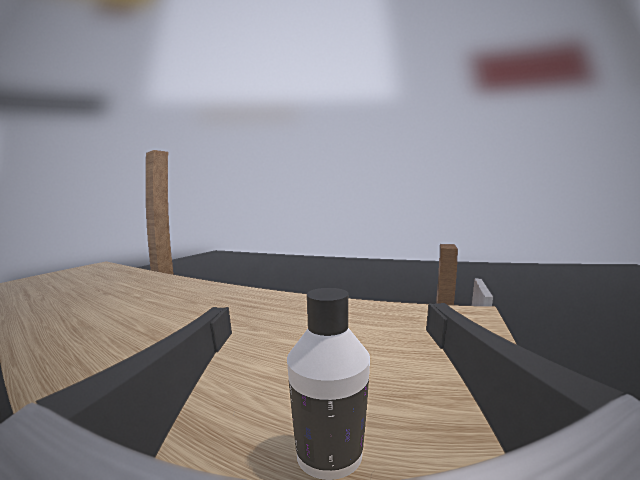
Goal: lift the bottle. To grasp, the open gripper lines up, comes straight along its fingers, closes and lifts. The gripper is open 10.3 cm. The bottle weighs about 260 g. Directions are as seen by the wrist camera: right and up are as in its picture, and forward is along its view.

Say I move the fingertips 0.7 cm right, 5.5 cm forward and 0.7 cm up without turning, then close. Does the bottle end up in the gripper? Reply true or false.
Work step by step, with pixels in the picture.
Open fingertips: (263, 289) and (408, 286)
Their height above the table: 16.3 cm
Way in: clear.
The fingers overlap it by 2.2 cm from their tips.
Width at the pads: 2.7 cm
Once gripped, the pads press on it head-on.
Weight: about 260 g
Center of mass: (329, 404)
The pads can hold that.
Answer: true

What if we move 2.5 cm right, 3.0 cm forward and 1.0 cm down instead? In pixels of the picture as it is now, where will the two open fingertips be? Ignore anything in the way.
(284, 324) and (444, 317)

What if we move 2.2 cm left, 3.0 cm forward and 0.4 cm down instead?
(213, 311) and (375, 312)

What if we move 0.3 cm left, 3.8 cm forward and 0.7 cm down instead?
(244, 314) and (400, 312)

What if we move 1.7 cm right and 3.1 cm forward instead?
(272, 307) and (434, 302)
